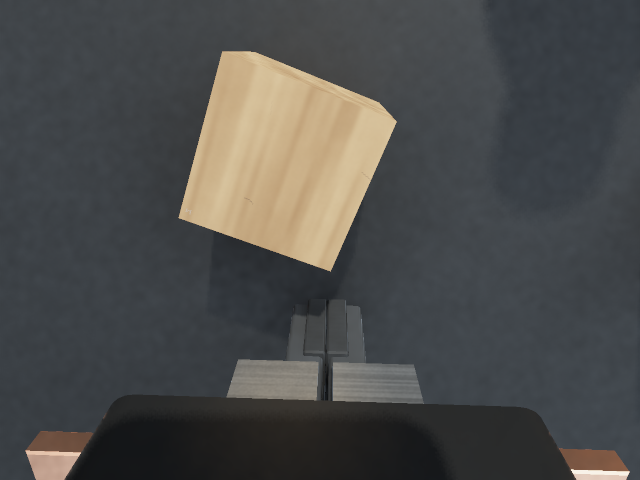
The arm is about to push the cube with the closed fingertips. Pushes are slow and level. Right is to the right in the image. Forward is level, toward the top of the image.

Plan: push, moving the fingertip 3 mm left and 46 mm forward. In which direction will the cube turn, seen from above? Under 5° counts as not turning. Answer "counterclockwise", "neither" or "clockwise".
counterclockwise

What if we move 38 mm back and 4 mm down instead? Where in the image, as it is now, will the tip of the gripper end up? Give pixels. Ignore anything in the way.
(326, 403)

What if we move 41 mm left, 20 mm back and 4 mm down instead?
(214, 362)

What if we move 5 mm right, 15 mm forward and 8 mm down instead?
(342, 274)
